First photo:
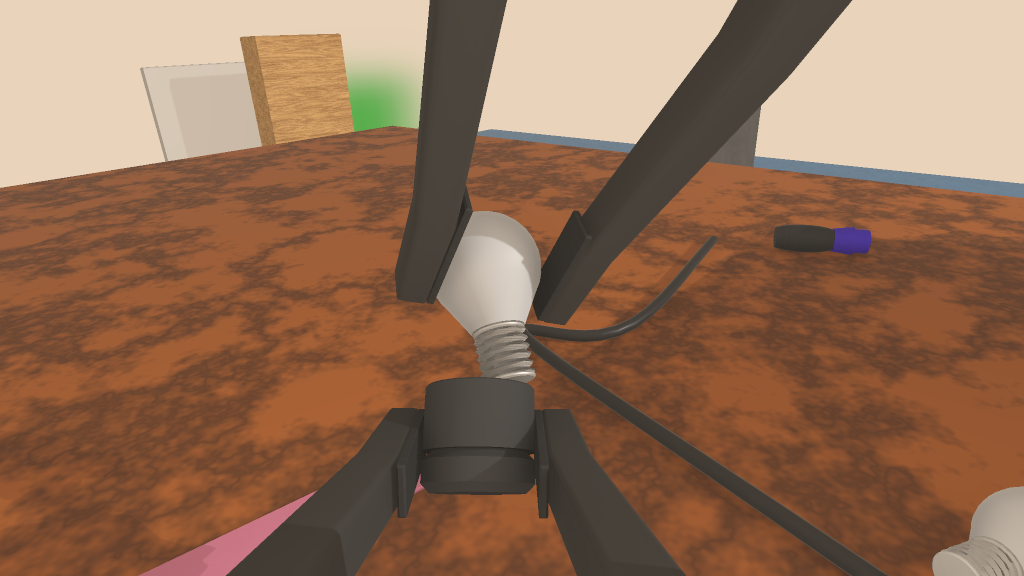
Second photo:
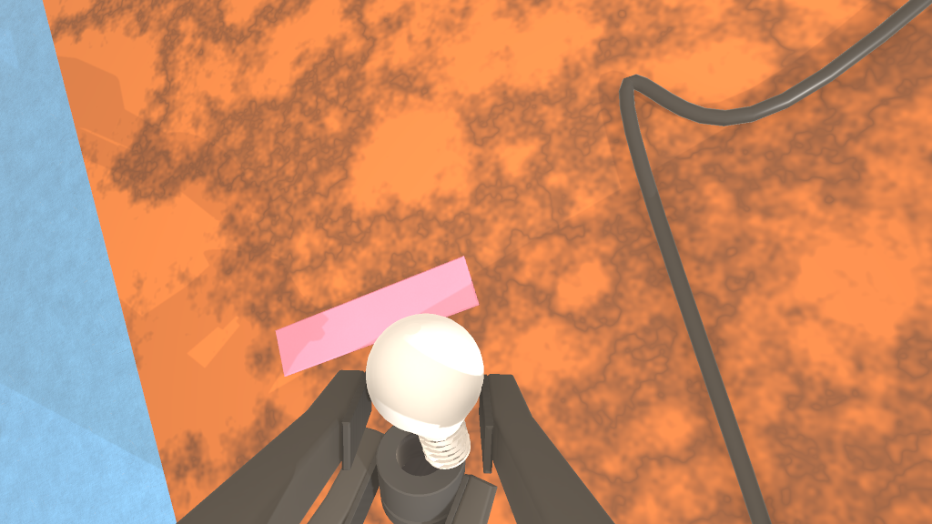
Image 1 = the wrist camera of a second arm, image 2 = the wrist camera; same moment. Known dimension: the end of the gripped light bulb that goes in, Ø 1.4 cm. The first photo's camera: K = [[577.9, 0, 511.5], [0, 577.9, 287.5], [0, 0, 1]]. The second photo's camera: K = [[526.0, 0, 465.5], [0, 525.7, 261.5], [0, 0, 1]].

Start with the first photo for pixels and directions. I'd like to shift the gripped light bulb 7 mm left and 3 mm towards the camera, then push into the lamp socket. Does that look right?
No. Swing the gripped light bulb's back end 13 degrees right, pivoting on its leading end. Then make that move, and guide it straight in.
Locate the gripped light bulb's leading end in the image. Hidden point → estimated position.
(509, 382)
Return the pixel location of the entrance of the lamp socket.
(480, 388)
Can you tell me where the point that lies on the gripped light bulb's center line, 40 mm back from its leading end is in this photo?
(478, 240)
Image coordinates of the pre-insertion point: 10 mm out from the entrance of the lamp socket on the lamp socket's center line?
(481, 348)
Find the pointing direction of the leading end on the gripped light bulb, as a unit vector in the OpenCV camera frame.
[0.21, 0.92, -0.34]
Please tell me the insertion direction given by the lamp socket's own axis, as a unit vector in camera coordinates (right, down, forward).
[0.00, 0.93, -0.36]
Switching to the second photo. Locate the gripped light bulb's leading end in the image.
(448, 449)
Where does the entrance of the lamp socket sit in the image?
(421, 452)
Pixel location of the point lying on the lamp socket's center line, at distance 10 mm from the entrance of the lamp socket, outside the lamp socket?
(420, 432)
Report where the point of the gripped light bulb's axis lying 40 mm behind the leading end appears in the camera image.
(418, 348)
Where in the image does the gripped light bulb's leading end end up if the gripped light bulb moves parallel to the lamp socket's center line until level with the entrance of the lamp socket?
(447, 453)
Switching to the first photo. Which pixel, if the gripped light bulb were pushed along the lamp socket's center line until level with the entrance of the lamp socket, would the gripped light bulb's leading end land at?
(509, 391)
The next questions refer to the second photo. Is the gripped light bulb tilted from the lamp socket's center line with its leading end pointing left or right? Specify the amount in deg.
right, 11 degrees
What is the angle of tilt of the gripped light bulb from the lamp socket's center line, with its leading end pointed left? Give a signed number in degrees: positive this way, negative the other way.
-11
